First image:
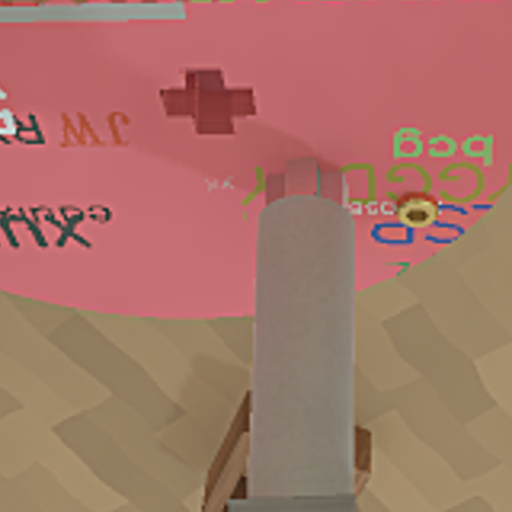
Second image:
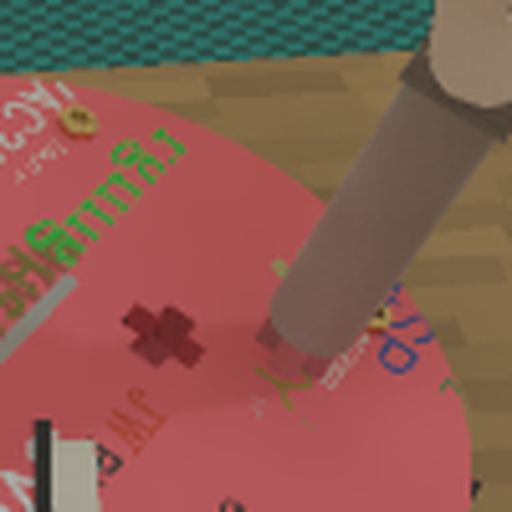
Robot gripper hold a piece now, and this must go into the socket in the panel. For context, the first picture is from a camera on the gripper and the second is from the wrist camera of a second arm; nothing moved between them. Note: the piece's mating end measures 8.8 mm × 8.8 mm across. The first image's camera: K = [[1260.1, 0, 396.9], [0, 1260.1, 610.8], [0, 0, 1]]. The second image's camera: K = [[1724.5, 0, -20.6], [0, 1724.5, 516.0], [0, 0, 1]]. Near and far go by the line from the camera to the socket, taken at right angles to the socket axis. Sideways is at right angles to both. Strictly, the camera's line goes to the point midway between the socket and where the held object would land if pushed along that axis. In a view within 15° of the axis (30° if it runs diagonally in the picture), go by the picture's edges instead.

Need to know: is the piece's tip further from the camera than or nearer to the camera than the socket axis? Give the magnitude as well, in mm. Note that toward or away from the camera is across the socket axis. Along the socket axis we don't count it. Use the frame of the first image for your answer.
10.8 mm further
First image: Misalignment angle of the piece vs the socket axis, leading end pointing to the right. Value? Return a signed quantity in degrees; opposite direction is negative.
-0.6
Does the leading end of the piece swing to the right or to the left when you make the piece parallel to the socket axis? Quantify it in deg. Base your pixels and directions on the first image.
0.6 deg right
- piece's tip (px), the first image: [307, 181]
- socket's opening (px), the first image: [208, 102]
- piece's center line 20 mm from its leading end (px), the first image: [304, 338]
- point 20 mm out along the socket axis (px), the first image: [197, 266]
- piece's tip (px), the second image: [291, 352]
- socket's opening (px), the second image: [163, 335]
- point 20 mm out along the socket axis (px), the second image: [228, 209]
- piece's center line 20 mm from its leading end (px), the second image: [371, 231]
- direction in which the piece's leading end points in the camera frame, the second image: [-0.27, 0.56, 0.79]
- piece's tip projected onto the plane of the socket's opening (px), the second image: [291, 353]
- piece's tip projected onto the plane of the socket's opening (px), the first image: [307, 180]
